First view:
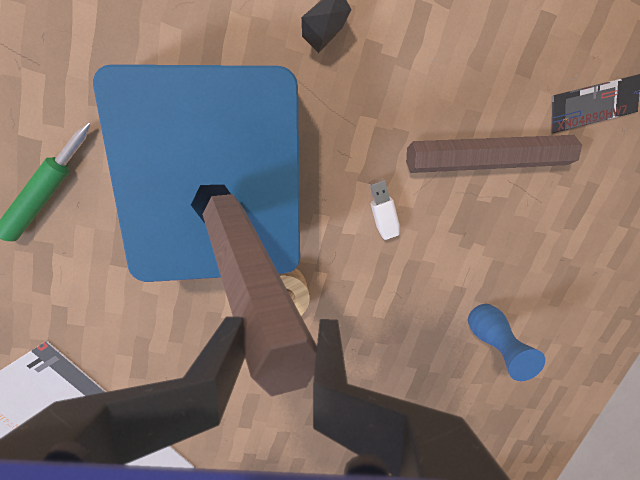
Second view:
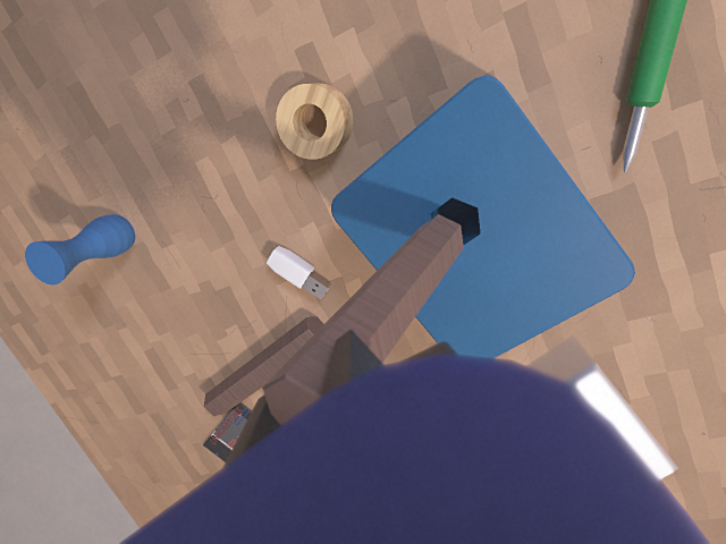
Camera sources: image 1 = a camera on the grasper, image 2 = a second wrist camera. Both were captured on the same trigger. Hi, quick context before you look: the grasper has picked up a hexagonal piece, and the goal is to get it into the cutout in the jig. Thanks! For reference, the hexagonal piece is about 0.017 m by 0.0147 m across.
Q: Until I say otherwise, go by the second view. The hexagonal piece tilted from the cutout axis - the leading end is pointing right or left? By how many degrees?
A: 11 degrees right

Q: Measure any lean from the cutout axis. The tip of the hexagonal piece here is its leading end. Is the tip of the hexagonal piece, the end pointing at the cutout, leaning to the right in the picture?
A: Yes
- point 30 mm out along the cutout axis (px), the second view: (448,251)
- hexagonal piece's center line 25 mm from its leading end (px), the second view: (418,265)
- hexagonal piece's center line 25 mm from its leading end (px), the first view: (234,237)
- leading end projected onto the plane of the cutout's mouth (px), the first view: (225,205)
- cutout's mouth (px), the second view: (455,223)

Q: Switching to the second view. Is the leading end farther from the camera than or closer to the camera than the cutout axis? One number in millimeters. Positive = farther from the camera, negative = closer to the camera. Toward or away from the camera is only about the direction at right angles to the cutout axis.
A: 3.1

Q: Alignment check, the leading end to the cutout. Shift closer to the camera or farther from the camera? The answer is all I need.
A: closer
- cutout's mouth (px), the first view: (214,204)
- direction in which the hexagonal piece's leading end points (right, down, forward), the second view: [0.44, -0.42, 0.79]
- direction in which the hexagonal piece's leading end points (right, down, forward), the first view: [-0.35, -0.43, 0.83]

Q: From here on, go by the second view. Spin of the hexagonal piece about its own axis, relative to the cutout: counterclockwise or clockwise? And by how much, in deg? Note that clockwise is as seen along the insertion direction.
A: 0 degrees
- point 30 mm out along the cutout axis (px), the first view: (207,228)

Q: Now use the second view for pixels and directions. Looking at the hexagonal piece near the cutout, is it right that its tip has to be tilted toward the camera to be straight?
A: No

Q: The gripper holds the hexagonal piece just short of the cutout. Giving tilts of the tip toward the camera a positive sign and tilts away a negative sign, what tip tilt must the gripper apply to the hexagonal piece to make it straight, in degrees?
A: -7°
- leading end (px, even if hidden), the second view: (442,236)
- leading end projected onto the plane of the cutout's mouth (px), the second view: (444,229)
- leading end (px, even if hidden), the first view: (223,211)

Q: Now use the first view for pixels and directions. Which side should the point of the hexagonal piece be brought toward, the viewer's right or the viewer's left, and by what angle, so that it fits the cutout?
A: The viewer's right, 13°

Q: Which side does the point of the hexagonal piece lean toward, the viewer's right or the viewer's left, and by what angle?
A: The viewer's left, 13°
